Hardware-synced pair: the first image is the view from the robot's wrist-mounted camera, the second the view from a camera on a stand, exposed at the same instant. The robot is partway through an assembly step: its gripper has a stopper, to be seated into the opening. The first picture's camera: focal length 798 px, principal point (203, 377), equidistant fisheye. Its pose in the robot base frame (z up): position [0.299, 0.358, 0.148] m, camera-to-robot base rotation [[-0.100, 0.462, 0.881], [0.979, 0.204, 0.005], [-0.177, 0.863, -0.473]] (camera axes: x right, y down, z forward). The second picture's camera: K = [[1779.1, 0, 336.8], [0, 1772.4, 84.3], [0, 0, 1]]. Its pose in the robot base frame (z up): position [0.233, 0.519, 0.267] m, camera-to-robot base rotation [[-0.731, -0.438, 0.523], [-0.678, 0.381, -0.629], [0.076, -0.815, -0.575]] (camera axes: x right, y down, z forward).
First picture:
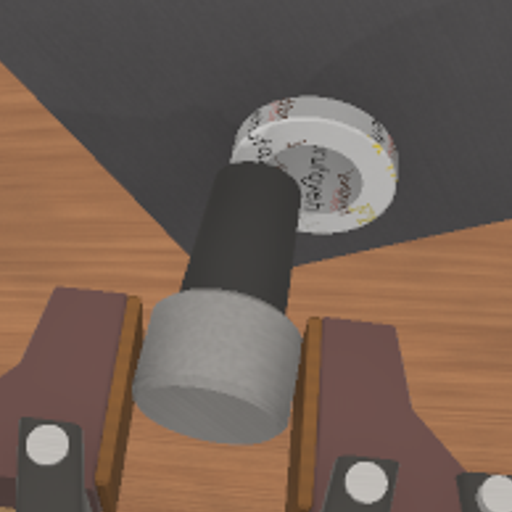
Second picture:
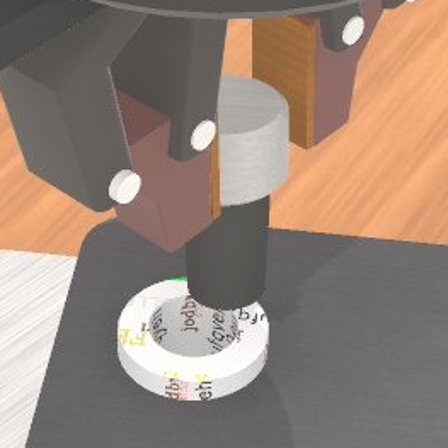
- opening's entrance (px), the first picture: (312, 181)
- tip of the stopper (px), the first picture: (257, 190)
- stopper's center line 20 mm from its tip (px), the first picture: (230, 310)
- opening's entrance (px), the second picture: (193, 325)
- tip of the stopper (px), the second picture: (226, 286)
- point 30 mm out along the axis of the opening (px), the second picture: (199, 180)
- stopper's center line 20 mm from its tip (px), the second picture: (225, 184)
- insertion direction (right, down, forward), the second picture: [-0.08, 0.81, 0.57]
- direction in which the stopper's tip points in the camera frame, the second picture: [-0.02, 0.86, 0.51]
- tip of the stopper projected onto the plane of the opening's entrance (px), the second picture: (225, 303)
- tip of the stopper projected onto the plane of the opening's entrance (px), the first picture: (261, 171)
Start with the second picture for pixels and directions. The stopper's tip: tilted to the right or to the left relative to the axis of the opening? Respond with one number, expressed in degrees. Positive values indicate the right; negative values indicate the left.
2.8
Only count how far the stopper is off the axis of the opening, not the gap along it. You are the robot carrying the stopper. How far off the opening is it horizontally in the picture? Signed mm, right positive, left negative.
+5.0 mm
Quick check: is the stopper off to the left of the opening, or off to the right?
It's off to the right.
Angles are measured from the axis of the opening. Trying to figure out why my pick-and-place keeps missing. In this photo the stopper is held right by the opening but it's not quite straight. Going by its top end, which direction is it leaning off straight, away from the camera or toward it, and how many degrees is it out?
Away from the camera, 4.5°
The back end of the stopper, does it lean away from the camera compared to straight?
Yes
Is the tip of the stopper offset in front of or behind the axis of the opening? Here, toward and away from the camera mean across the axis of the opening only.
behind
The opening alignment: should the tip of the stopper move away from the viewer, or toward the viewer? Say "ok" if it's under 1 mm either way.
toward
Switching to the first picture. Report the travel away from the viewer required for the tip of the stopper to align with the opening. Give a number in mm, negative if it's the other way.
0.2
